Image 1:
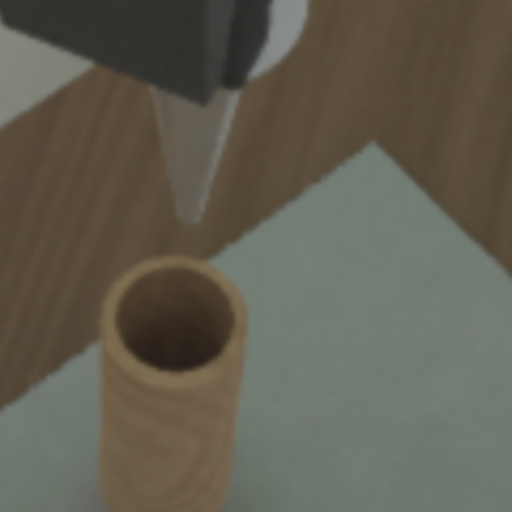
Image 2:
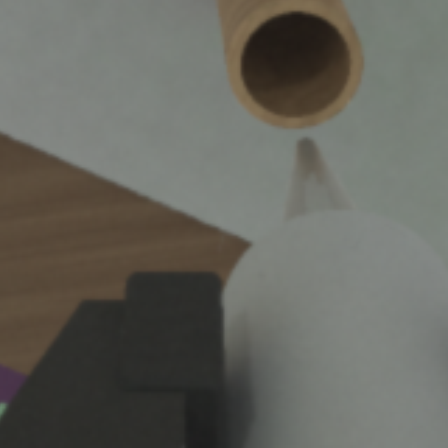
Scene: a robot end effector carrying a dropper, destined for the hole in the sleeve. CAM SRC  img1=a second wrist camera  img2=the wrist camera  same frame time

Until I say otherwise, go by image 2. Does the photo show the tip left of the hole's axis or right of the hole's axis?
Left

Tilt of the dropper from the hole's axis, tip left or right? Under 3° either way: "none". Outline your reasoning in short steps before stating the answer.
Tip at (306, 148)
50 mm back along its center line: (355, 409)
If it were straight, that would be at (376, 409)
The difference has a component of 20.0 px left
At about 14.91 px/mm, that's 20.0 / 14.91 = 1.3 mm
Its tail end leans asin(1.3 / 50) = 1° that way, so its tip points right
Final answer: none
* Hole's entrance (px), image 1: (175, 318)
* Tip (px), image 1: (189, 214)
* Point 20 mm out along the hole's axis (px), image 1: (181, 222)
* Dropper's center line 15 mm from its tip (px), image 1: (193, 134)
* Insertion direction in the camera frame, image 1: [-0.05, 0.59, 0.81]
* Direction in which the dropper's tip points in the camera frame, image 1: [-0.04, 0.57, 0.82]
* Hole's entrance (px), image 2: (295, 64)
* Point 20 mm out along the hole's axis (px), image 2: (313, 124)
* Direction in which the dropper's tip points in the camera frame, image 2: [0.00, -0.21, 0.98]
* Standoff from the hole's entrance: 23.8 mm
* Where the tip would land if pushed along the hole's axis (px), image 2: (286, 74)
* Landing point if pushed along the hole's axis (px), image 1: (180, 330)
